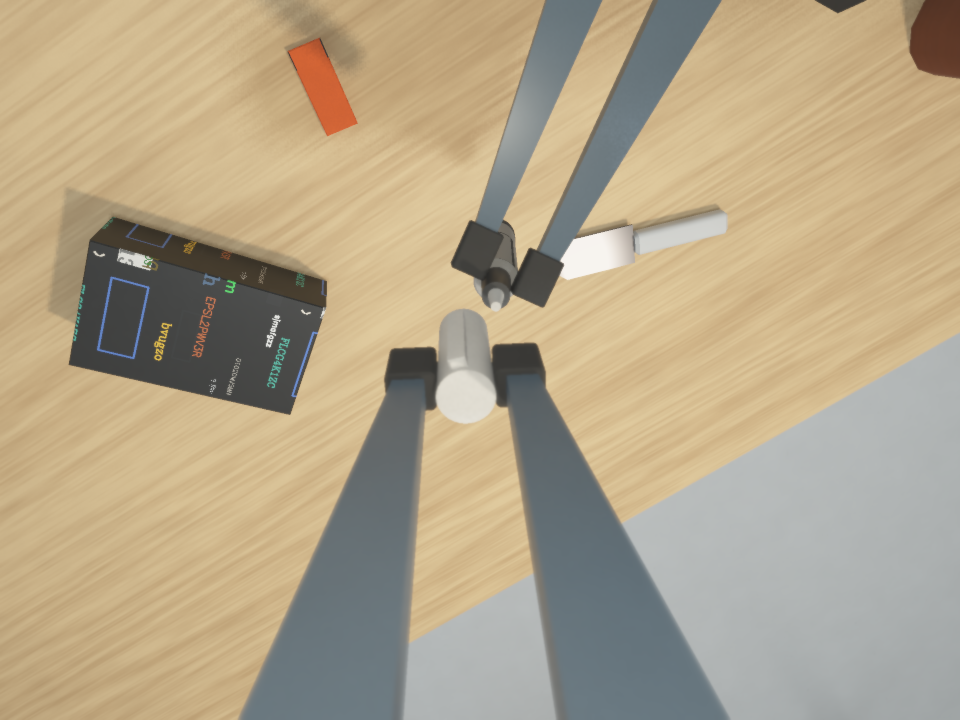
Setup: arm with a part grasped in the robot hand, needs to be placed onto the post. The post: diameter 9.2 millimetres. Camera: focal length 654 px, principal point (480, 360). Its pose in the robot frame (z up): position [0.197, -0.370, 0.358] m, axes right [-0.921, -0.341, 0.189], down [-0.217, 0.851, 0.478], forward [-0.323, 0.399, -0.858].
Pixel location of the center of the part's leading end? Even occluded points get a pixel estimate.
(463, 330)
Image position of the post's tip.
(495, 306)
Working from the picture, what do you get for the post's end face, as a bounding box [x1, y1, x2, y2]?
[490, 301, 500, 311]
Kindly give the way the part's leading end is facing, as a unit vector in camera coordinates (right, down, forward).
[-0.04, -0.41, 0.91]
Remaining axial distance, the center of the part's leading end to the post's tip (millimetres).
10.6 mm
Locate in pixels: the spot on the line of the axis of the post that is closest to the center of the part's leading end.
(495, 320)
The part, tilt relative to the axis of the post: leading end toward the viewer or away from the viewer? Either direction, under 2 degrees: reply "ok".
ok
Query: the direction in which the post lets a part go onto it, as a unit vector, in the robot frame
[-0.23, 0.00, -0.97]
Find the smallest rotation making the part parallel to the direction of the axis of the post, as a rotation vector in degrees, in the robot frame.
[-1, 3, 0]
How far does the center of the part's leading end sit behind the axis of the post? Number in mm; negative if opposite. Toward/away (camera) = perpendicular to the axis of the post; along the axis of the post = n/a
3.5
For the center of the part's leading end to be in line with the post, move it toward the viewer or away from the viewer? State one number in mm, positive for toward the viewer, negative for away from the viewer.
3.5
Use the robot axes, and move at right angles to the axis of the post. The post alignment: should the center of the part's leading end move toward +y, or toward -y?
-y
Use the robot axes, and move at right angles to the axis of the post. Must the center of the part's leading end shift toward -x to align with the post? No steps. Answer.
yes
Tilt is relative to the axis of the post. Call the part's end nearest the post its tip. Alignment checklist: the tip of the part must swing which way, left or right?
right
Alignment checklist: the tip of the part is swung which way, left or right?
left
